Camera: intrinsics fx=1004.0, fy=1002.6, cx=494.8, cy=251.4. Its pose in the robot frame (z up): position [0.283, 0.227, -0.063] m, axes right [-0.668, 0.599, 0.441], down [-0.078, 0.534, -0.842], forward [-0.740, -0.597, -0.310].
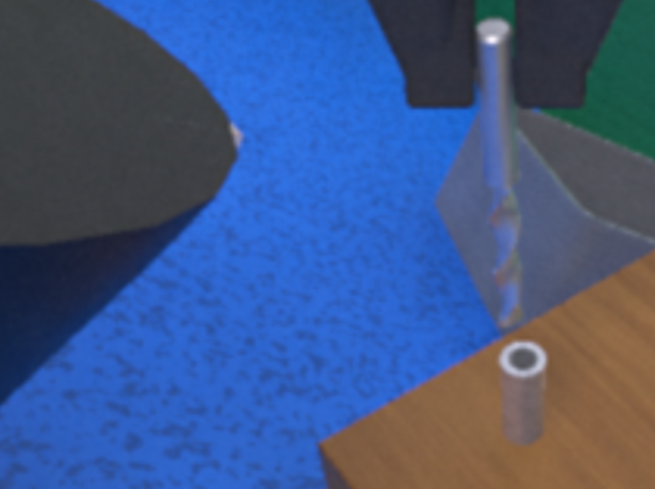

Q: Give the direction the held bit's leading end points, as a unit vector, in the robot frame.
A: [-0.61, -0.02, -0.79]
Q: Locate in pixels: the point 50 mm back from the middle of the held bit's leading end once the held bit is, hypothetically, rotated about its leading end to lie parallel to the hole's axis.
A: [504, 53]
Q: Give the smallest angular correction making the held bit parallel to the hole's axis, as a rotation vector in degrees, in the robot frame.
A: [1, -3, -1]
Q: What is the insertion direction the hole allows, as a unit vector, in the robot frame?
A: [-0.57, 0.00, -0.82]
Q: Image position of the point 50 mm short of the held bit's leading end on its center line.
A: [495, 62]
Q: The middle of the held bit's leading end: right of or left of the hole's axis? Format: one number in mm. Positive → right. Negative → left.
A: -2
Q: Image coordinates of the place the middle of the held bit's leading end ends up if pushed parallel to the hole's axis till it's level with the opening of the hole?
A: [510, 360]
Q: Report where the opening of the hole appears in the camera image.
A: [523, 358]
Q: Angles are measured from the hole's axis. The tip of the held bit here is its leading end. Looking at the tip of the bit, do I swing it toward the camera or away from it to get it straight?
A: Toward
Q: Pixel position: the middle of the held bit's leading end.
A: [509, 320]
